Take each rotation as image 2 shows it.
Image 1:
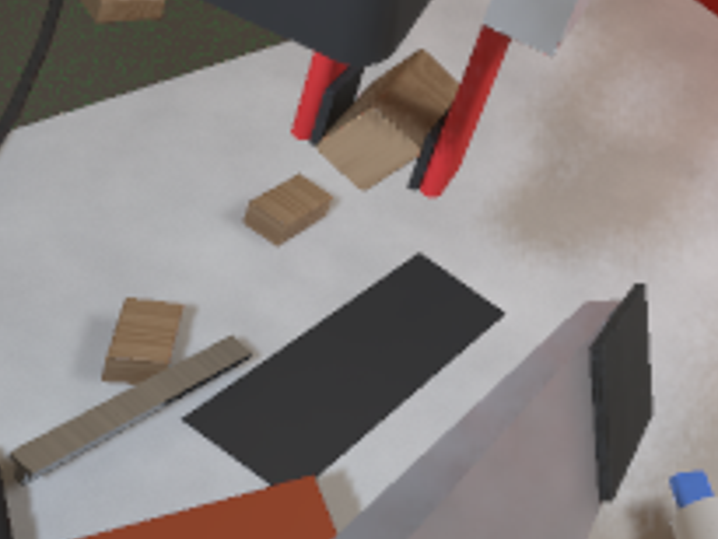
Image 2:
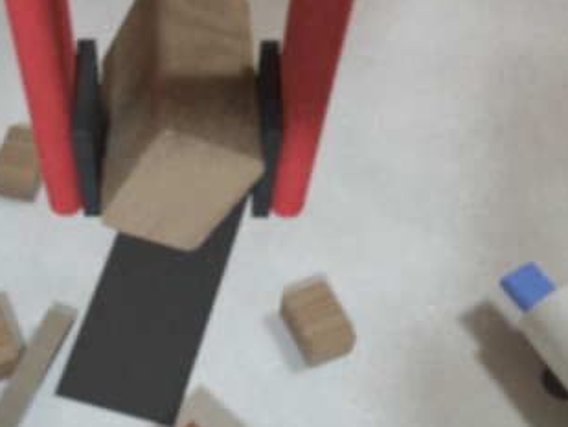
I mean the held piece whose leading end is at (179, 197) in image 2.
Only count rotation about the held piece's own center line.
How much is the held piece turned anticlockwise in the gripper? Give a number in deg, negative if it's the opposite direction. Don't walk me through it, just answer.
-28
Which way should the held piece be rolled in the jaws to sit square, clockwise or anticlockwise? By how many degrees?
Anticlockwise, 28°
